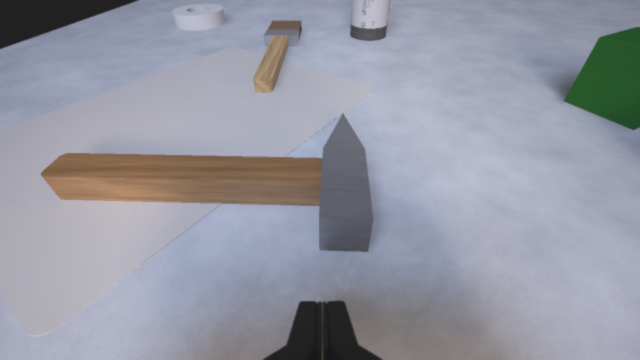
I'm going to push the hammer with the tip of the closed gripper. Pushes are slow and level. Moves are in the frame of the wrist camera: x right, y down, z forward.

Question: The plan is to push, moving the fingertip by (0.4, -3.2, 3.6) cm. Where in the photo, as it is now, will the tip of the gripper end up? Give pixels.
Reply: (330, 220)

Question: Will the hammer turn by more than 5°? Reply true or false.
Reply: false
